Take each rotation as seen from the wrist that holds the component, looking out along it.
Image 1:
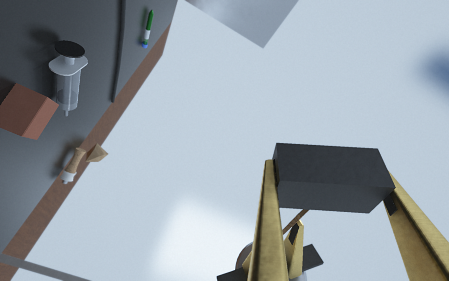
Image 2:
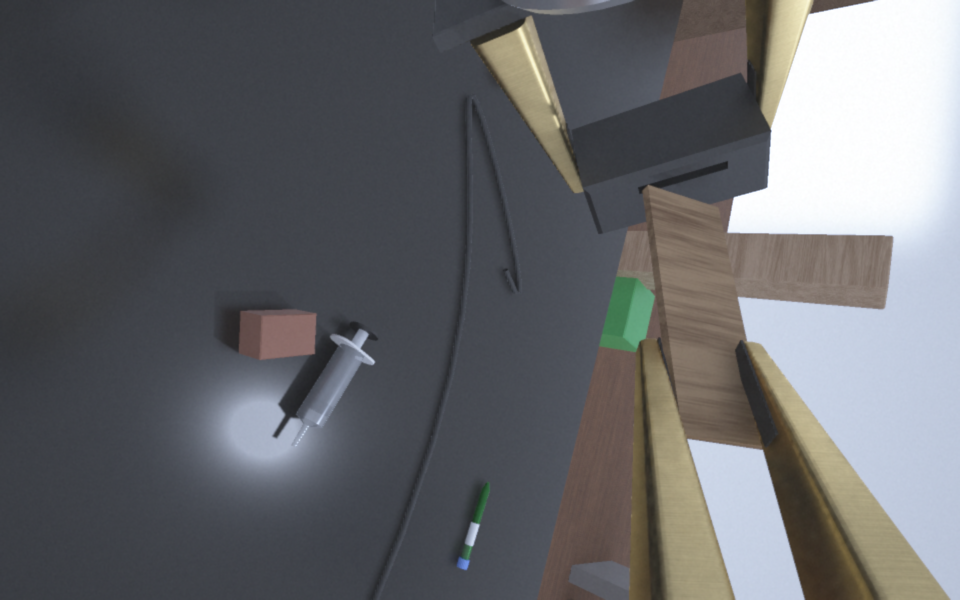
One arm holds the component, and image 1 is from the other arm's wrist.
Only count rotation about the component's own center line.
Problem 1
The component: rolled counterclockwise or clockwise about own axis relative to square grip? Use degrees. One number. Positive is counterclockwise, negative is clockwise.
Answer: -21.8
